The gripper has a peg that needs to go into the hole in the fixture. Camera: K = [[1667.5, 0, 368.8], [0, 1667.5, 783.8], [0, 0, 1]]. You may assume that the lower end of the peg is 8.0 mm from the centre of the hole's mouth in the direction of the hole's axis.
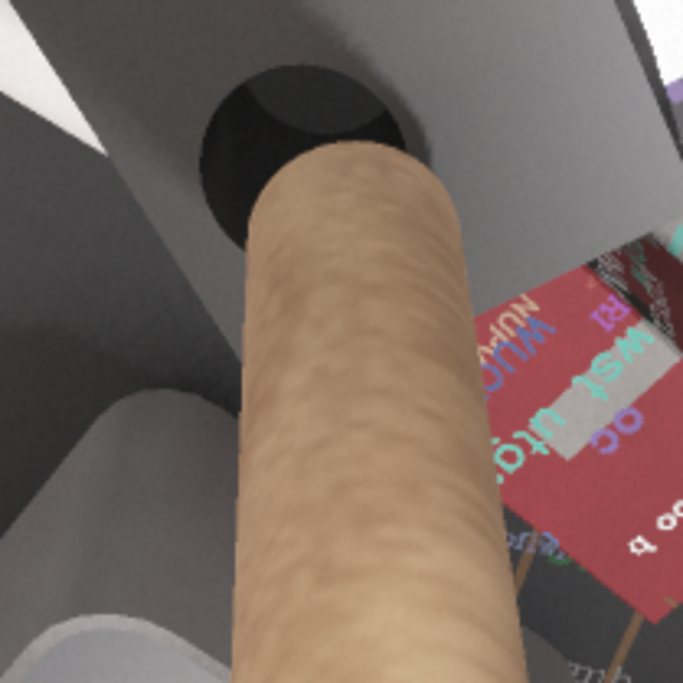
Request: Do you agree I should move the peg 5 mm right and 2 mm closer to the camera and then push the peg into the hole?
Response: No. That move goes the wrong way. Swing the peg's back end 4 degrees left and 3 degrees closer to the camera, pivoting on its tip. Move the peg 5 mm left and 2 mm closer to the camera. Then push it straight in.
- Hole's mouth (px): (304, 172)
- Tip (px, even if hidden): (353, 236)
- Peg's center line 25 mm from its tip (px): (362, 391)
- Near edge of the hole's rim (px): (315, 65)
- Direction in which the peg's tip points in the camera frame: [-0.03, -0.71, 0.70]
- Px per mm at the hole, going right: 11.1
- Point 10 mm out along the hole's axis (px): (297, 217)
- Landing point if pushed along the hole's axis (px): (356, 200)
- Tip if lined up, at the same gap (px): (299, 208)
